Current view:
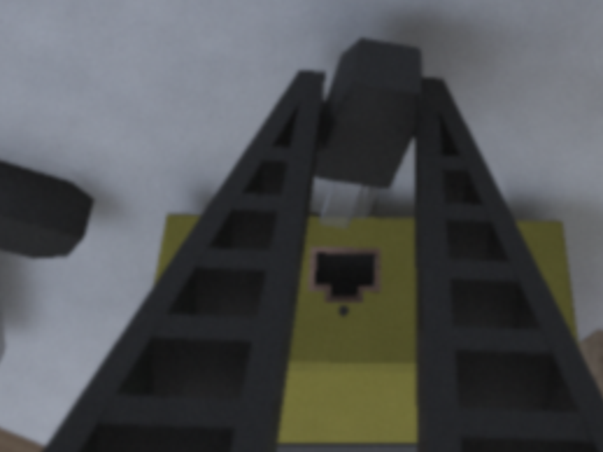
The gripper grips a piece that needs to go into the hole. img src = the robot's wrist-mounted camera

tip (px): (335, 199)
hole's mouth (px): (345, 269)
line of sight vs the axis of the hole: 26 deg
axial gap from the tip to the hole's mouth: 2.19 cm
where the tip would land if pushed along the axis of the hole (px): (334, 257)
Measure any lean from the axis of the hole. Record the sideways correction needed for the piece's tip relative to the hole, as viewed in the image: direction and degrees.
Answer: Right, 11°
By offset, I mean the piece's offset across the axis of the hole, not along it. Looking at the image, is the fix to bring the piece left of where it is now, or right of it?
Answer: The fix is to bring it right.
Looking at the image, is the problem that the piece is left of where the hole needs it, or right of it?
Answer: It's left of it.
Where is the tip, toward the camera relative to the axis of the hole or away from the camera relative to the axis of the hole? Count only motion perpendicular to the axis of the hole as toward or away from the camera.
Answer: away
